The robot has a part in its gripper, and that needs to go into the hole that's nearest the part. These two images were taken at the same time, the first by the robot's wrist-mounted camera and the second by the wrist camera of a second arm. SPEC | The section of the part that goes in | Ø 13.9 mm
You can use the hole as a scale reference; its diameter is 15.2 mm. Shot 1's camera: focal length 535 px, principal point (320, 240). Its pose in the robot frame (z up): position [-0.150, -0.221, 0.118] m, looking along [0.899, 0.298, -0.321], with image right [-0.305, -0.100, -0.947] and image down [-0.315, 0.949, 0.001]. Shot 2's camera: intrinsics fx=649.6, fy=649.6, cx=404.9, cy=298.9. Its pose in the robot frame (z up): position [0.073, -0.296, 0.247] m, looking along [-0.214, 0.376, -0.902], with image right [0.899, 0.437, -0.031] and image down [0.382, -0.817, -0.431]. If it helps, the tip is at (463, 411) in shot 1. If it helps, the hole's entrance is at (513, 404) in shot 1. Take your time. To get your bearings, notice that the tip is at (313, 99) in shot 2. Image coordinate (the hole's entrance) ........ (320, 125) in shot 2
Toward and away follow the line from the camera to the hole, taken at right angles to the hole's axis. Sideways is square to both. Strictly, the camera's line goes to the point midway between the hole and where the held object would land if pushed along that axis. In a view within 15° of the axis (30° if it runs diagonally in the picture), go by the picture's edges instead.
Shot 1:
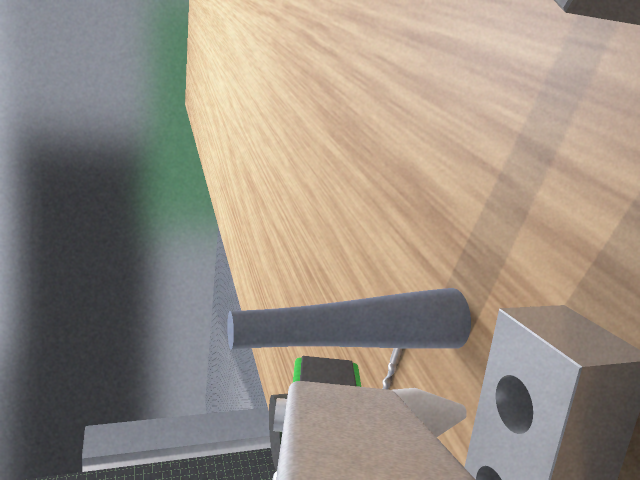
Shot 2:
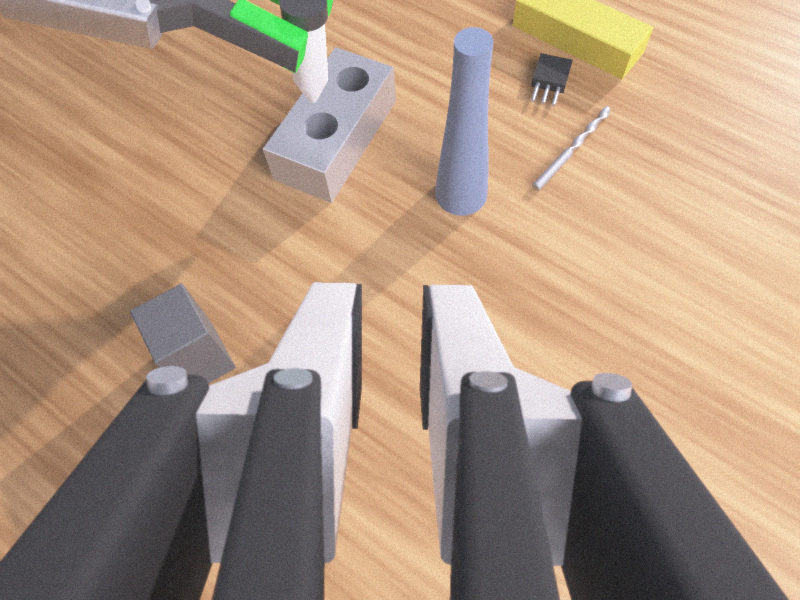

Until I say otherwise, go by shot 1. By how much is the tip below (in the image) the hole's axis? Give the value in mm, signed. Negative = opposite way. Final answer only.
0.3
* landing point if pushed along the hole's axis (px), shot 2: (318, 125)
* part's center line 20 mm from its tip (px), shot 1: (389, 419)
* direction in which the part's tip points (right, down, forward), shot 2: [-0.06, 0.44, 0.90]
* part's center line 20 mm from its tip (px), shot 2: (309, 63)
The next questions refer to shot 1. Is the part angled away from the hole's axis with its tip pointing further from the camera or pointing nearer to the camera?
nearer
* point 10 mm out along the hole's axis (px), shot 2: (317, 110)
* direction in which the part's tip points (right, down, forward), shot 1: [0.97, -0.02, 0.24]
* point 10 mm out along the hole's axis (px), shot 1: (481, 407)
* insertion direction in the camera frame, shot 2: [0.03, 0.43, 0.90]
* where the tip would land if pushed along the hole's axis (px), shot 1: (515, 405)
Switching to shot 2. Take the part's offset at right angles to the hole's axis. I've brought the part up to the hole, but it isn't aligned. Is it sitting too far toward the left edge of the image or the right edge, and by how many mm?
The left edge, 0.9 mm
